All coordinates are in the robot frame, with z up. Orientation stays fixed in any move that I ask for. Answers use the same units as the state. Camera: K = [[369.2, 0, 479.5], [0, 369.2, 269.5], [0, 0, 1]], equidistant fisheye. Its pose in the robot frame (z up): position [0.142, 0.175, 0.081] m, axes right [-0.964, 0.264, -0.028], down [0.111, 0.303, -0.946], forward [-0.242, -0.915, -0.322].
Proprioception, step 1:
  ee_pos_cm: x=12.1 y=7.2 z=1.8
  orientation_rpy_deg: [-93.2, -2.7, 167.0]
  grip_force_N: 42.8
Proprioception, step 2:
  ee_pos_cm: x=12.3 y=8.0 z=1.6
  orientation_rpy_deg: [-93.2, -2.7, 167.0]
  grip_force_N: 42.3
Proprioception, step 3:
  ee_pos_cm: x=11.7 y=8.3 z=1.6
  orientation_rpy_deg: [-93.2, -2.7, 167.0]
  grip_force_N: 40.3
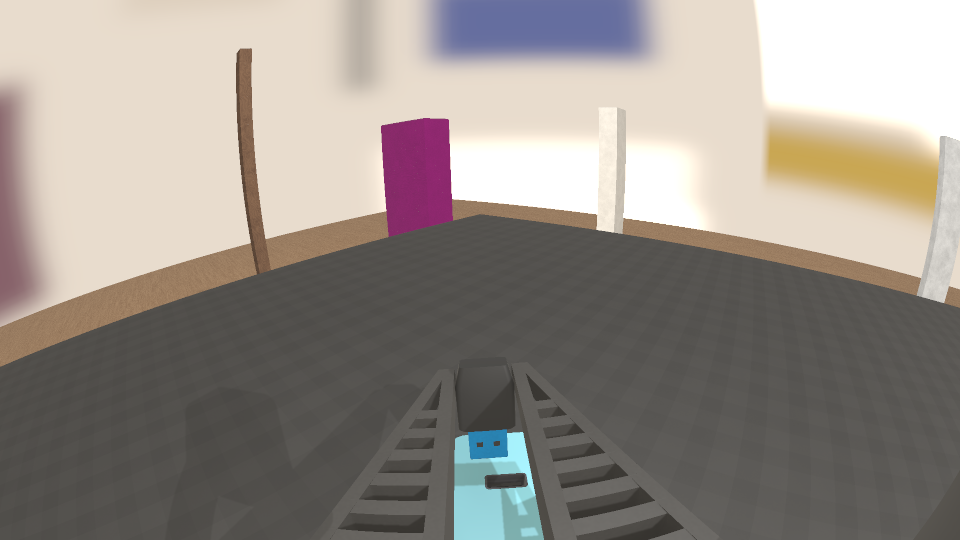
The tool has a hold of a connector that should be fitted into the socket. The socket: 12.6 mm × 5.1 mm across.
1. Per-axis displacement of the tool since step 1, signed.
x=-0.4 y=1.1 z=-0.2
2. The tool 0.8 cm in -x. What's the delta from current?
x=-0.8 y=0.0 z=0.0
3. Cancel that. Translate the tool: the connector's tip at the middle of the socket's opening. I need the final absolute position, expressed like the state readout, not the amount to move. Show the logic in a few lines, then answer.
Now at x=11.7 y=8.3 z=1.6
Move by x=-0.4 y=0.7 z=-0.7
x: 11.7 - 0.4 = 11.3
y: 8.3 + 0.7 = 9.0
z: 1.6 - 0.7 = 0.9
Answer: x=11.3 y=9.0 z=0.9
